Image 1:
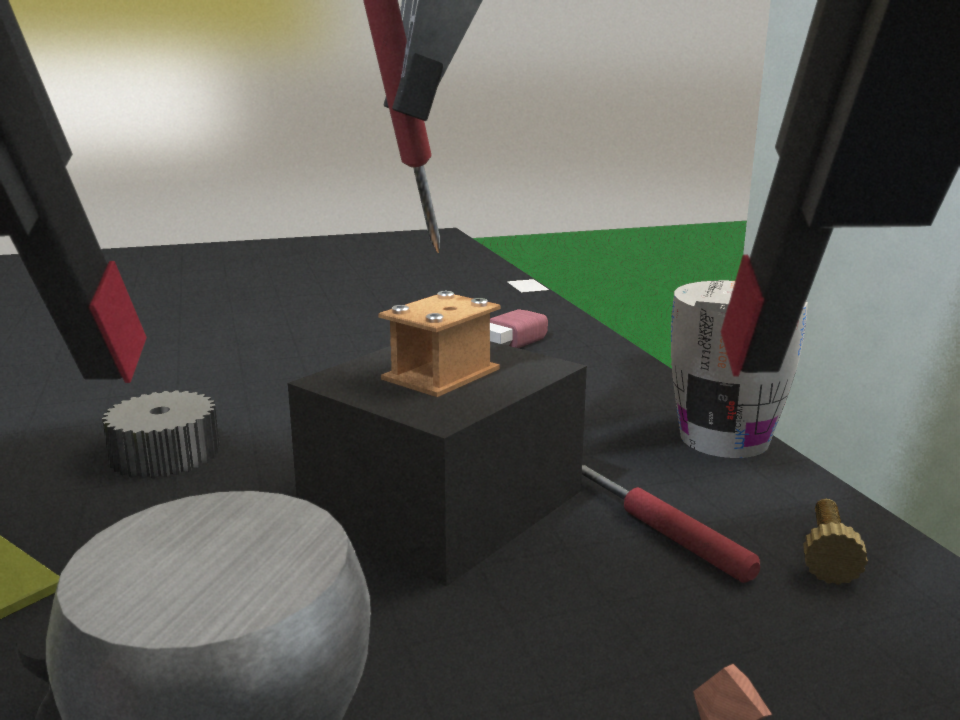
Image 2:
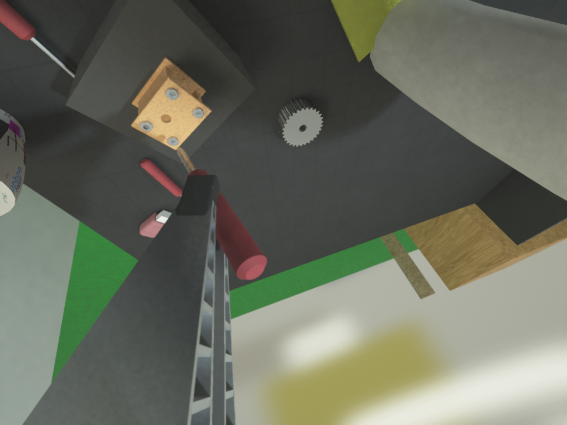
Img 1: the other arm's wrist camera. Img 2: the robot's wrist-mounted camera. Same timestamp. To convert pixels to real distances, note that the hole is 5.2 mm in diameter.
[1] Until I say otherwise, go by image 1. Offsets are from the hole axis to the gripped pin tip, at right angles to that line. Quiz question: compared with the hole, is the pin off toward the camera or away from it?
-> Away from it

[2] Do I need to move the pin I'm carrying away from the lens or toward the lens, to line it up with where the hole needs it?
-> I need to move it toward the lens.

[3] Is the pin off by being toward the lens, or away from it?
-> Away from the lens, 4.9 mm.

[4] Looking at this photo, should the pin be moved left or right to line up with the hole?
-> It should be moved right.

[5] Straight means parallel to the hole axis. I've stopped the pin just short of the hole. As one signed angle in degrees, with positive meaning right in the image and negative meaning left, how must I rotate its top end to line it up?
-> 11°

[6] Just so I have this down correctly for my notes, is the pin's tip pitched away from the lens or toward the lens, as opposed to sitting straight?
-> Away

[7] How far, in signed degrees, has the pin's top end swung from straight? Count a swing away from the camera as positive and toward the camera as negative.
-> -13°
